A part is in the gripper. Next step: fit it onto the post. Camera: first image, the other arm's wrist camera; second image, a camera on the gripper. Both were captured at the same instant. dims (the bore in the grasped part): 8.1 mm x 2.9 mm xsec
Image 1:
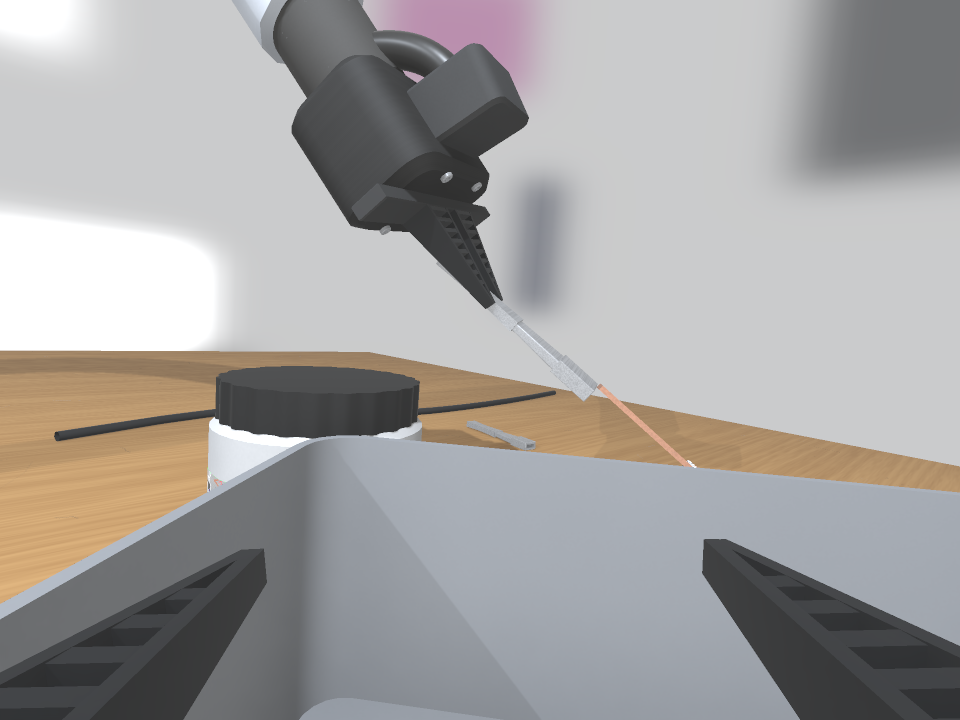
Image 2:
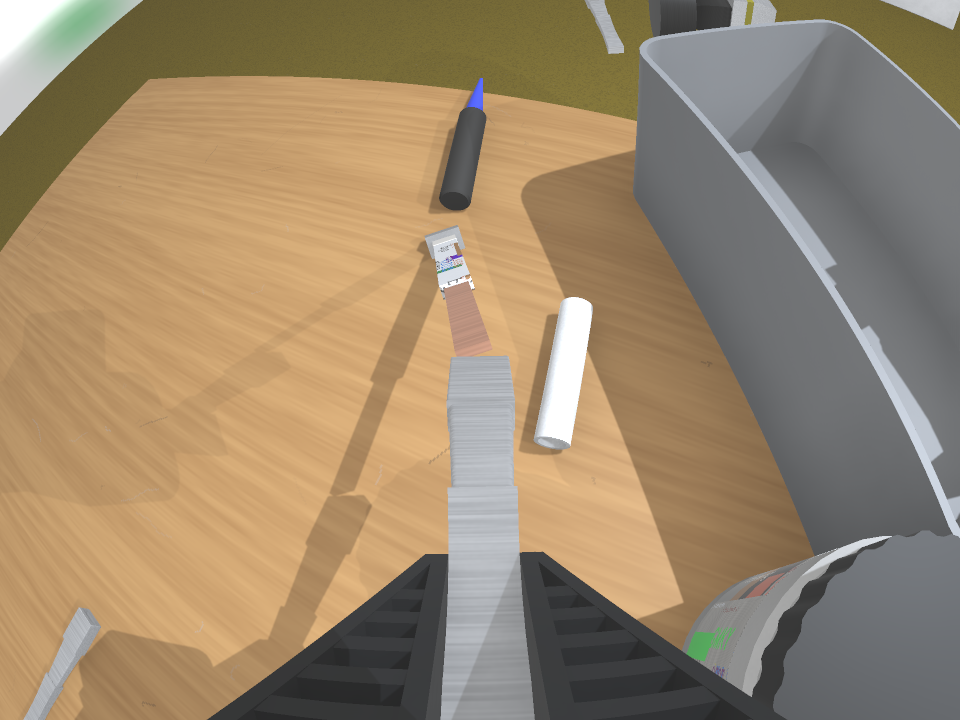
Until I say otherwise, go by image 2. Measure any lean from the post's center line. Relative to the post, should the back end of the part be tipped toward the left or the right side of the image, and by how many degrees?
Toward the right side, 6 degrees
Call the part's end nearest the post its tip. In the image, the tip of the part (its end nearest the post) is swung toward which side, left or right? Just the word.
right
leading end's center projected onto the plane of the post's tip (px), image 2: [479, 369]
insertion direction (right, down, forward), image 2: [-0.11, -0.38, 0.92]
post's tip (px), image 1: [599, 386]
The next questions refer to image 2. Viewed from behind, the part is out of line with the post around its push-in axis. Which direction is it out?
Clockwise
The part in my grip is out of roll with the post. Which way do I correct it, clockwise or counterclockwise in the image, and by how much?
Counterclockwise, by 16°.
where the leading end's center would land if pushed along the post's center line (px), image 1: [592, 394]
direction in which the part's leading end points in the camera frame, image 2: [-0.01, -0.41, 0.91]
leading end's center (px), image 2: [480, 370]
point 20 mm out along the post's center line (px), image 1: [564, 354]
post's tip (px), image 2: [473, 350]
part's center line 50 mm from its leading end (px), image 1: [504, 314]
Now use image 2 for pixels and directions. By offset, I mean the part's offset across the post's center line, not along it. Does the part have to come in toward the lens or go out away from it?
in
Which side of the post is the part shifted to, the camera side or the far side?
The far side, 4 mm.
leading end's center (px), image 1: [591, 392]
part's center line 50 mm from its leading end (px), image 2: [483, 537]
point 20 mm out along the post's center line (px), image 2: [485, 392]
